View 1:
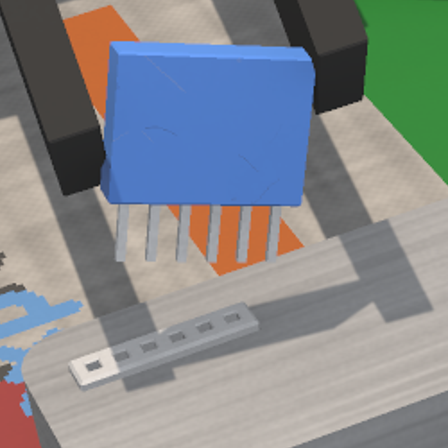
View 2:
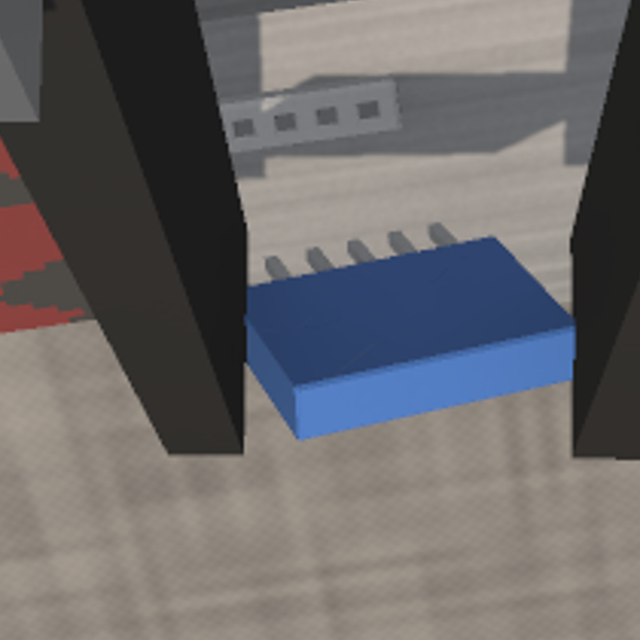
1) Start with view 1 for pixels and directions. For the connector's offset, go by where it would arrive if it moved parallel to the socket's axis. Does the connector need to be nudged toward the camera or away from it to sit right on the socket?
Away from it
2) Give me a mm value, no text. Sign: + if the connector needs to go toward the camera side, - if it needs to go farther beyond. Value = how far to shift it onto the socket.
-2.9
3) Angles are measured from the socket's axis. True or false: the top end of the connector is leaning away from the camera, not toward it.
True
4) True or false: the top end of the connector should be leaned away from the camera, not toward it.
False
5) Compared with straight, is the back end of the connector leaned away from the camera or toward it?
Away from the camera
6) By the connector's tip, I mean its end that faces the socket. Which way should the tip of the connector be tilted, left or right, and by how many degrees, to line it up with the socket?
Right, 15 degrees
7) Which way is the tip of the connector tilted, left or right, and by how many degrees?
Left, 15 degrees
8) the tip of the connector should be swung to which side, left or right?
right
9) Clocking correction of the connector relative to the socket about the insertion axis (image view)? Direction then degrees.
CCW 7 deg
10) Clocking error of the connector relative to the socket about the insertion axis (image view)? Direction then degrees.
CW 7 deg
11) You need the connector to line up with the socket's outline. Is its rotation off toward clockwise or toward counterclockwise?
It's off toward clockwise.
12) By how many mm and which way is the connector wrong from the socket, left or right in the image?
5.4 mm right
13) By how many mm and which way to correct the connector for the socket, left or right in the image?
5.4 mm left
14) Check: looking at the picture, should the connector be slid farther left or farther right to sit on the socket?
Farther left
